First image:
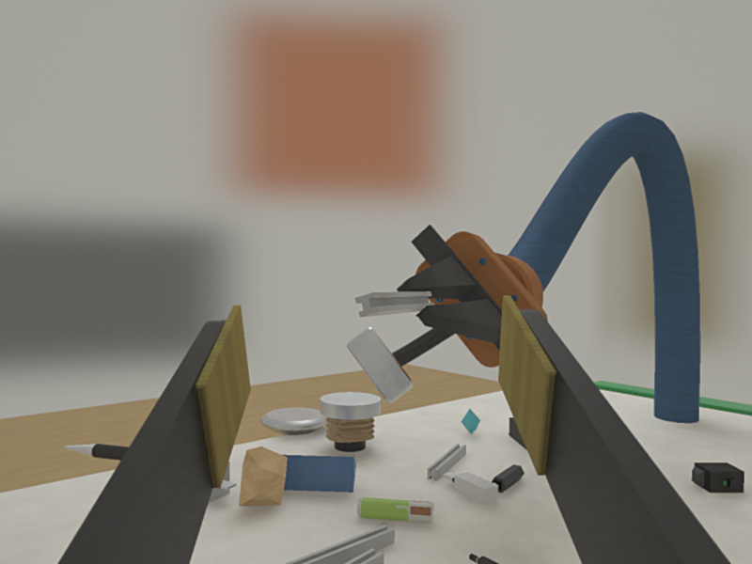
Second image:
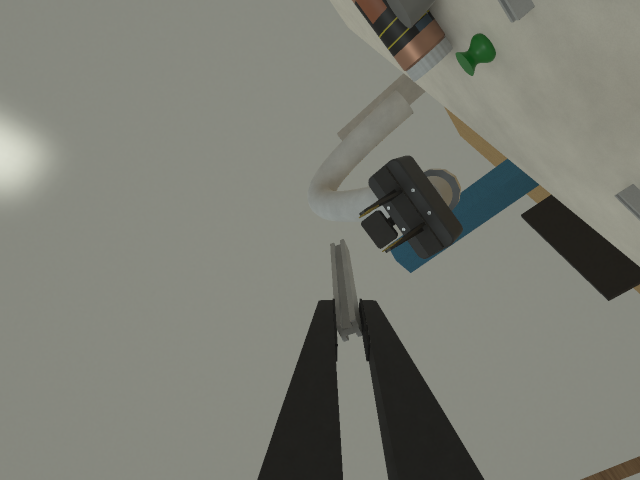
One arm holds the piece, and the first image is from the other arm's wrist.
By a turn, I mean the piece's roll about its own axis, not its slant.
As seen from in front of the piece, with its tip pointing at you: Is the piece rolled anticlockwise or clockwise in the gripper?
Clockwise
